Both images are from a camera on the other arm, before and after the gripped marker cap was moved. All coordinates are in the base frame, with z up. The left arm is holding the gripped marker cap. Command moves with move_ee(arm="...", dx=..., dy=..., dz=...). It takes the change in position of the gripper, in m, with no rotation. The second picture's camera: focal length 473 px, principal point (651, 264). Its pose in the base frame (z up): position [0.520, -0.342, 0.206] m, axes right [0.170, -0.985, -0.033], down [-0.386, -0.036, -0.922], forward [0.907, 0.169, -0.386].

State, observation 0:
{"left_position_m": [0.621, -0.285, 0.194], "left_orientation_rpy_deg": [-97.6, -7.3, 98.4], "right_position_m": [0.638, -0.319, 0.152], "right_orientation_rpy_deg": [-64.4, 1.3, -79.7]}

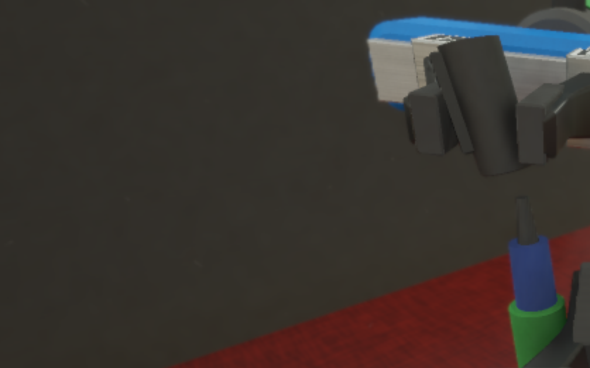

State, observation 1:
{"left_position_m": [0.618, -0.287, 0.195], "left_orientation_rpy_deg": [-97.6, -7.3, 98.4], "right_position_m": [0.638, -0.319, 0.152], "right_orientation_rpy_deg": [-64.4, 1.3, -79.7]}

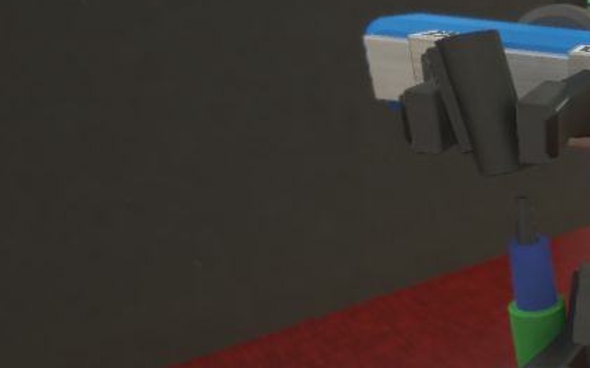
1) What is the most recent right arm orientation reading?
[-64.4, 1.3, -79.7]
